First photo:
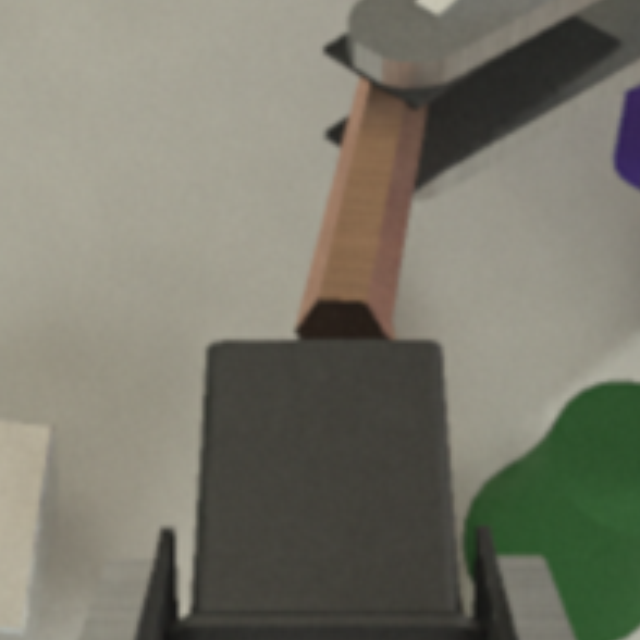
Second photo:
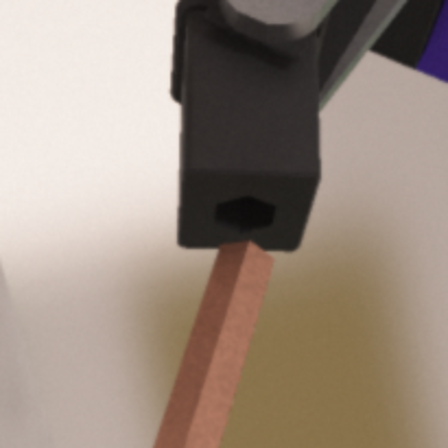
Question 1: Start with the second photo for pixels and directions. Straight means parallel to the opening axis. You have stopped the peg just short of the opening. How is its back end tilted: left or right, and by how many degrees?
Left, 13.7°

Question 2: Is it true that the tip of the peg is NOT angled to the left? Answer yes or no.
yes

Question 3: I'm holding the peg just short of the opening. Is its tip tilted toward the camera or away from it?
Away from the camera.

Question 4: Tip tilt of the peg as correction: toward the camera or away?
As correction, the tip should be tilted 9.1° toward the camera.

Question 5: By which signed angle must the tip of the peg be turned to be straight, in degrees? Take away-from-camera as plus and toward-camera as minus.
-9.1°

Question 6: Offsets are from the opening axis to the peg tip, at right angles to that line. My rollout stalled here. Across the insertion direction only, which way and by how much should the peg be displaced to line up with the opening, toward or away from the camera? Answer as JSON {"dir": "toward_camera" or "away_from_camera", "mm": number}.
{"dir": "away_from_camera", "mm": 1.3}
